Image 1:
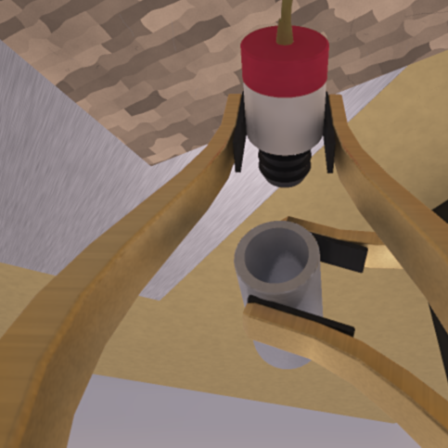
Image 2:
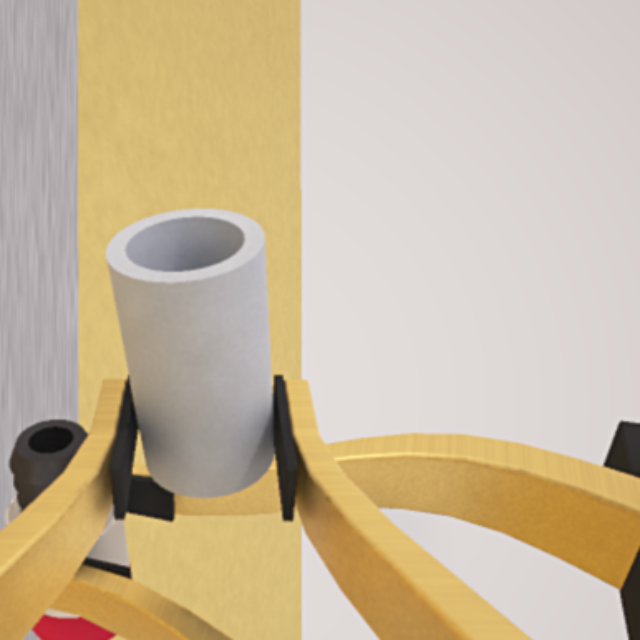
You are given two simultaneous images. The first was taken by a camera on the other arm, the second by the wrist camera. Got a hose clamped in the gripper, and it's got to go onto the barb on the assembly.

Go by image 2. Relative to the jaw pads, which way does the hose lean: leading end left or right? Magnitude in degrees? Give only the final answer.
5° right
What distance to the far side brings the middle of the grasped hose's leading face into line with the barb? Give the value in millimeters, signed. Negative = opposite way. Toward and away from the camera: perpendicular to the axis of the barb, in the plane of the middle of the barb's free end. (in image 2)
+11
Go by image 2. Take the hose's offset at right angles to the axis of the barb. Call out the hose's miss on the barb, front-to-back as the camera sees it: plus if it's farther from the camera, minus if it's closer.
-11 mm
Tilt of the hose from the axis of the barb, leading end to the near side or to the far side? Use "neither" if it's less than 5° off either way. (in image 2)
neither
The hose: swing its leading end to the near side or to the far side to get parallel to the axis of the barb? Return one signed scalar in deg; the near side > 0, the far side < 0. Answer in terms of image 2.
+3
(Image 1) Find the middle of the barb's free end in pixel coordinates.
(284,173)
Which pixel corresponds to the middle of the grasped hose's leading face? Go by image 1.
(276,253)
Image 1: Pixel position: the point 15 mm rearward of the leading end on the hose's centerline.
(281,286)
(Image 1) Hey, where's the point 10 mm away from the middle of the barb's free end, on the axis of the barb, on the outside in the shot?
(284,196)
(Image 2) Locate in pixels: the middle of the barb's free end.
(50,439)
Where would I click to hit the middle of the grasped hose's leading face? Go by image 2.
(209,452)
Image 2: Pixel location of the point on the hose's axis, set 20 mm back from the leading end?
(198,359)
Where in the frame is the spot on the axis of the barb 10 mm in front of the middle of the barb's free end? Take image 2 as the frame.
(42,394)
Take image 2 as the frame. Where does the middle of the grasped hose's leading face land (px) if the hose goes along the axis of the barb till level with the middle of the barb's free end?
(210,457)
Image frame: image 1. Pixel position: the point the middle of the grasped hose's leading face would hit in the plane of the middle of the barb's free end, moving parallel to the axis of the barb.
(276,251)
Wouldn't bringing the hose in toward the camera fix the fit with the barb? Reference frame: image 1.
No
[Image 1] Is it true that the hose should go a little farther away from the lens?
Yes
